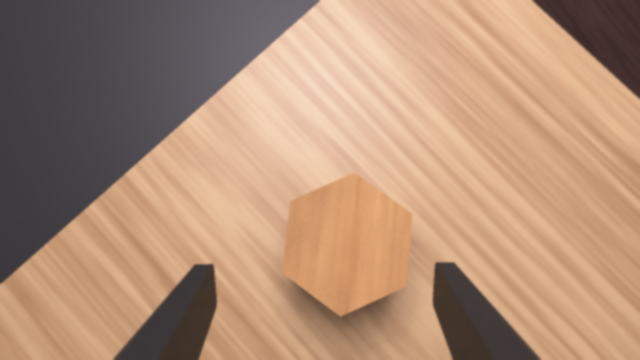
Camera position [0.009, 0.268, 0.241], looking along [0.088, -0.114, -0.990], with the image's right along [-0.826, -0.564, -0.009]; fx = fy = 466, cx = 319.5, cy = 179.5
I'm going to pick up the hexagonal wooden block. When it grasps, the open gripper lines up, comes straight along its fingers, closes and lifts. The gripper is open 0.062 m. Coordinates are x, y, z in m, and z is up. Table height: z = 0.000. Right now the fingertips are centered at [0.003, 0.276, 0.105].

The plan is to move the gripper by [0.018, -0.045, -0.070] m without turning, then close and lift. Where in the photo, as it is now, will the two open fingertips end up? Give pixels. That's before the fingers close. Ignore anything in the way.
[279, 164] and [418, 163]

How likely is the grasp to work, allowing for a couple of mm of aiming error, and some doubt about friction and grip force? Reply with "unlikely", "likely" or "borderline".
unlikely
